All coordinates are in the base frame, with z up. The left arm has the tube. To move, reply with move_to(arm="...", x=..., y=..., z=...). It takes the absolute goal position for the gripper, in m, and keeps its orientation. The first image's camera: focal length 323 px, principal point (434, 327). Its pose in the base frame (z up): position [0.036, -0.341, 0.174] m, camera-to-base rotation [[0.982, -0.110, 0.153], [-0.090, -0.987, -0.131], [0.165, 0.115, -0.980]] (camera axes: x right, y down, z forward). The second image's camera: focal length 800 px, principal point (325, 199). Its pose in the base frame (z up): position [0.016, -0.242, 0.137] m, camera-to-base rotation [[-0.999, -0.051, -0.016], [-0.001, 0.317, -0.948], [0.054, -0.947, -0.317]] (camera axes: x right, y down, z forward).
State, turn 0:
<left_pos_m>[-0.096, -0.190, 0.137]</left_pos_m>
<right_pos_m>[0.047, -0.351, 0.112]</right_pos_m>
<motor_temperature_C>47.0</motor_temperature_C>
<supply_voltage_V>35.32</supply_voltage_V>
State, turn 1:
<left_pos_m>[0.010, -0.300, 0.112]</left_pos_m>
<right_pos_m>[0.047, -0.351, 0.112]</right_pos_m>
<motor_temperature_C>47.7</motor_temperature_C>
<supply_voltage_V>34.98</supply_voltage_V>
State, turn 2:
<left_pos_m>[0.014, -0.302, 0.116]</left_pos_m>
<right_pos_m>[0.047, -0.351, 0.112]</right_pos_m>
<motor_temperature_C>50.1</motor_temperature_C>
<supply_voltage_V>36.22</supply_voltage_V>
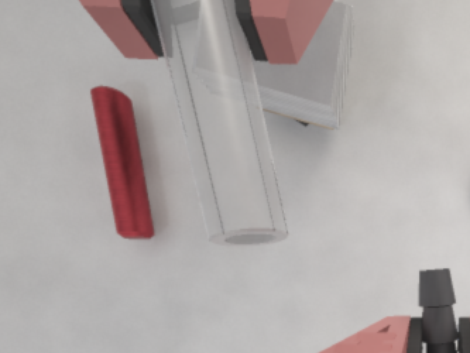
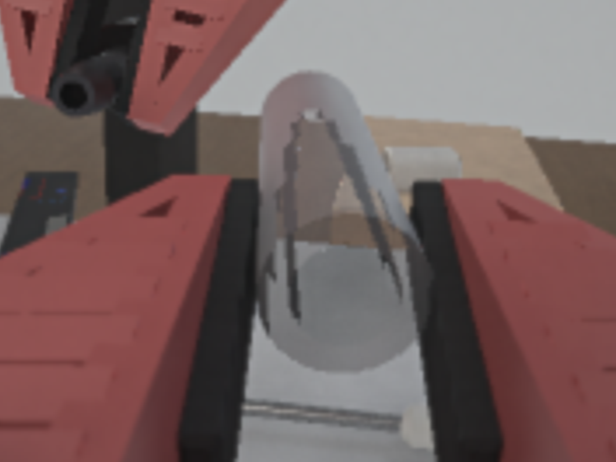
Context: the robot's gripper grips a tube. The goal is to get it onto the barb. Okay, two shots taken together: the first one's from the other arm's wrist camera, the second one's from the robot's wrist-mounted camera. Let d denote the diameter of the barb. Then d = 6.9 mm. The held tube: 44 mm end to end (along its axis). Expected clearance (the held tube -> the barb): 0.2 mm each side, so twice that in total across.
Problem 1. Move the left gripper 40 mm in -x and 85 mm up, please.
move_to(arm="left", x=-0.026, y=-0.302, z=0.201)
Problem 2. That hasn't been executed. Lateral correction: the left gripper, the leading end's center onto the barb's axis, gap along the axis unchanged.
move_to(arm="left", x=0.043, y=-0.302, z=0.116)
